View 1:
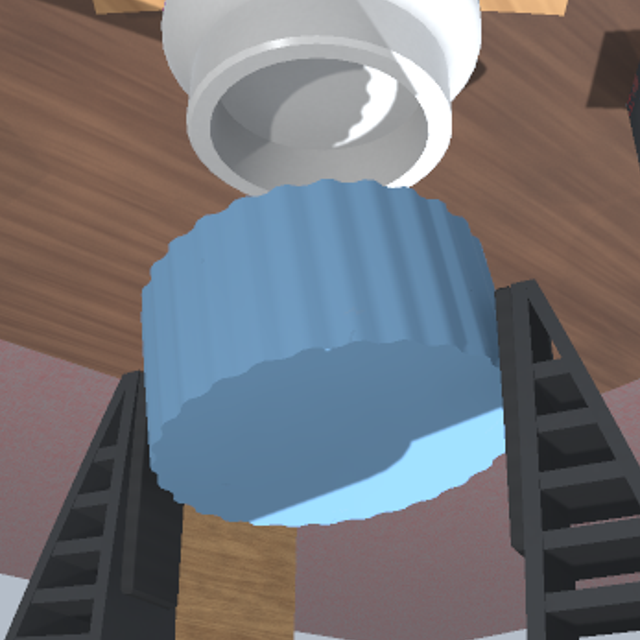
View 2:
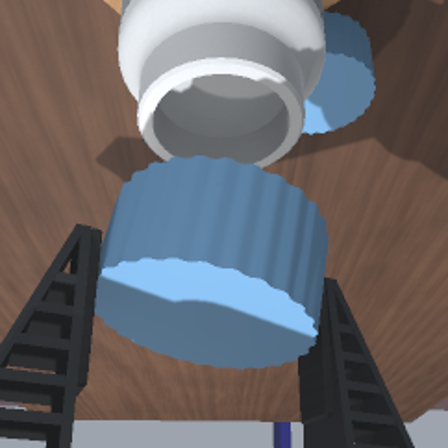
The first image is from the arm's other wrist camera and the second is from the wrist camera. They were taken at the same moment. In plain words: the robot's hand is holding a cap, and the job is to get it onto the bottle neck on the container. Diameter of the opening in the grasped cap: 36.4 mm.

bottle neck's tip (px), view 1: (319, 134)
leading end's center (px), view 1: (315, 299)
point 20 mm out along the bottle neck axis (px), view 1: (316, 259)
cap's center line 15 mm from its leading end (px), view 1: (334, 407)
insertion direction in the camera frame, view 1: [0.01, -0.92, 0.40]
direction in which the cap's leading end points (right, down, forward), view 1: [-0.15, -0.86, 0.48]
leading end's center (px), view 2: (220, 230)
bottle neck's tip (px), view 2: (221, 126)
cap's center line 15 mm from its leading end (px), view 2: (206, 297)
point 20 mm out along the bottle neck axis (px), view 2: (220, 206)
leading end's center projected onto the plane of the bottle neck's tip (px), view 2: (221, 126)
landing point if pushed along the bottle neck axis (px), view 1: (319, 135)
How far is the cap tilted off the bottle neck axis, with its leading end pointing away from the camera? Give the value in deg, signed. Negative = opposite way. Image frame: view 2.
4
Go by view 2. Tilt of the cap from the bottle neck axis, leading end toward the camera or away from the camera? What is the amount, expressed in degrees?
4° away
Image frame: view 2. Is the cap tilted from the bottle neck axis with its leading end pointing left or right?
right
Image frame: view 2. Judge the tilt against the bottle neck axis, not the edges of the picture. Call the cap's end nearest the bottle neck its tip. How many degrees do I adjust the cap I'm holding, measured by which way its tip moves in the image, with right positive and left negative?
-10°
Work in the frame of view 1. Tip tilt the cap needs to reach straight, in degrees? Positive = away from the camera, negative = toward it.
-6°
